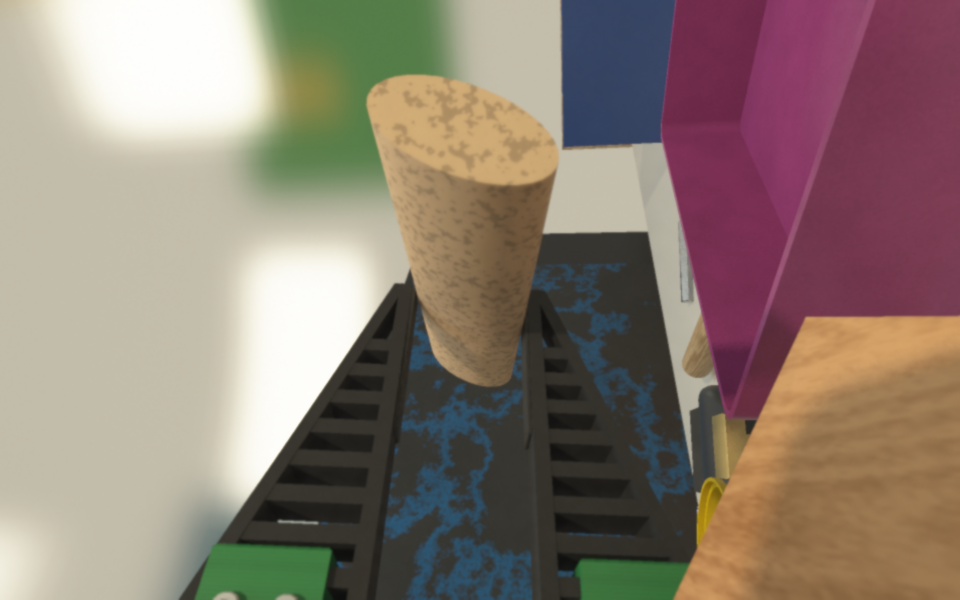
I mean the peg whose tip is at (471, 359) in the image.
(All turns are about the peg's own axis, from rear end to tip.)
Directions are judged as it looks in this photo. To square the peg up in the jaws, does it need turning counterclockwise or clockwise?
counterclockwise
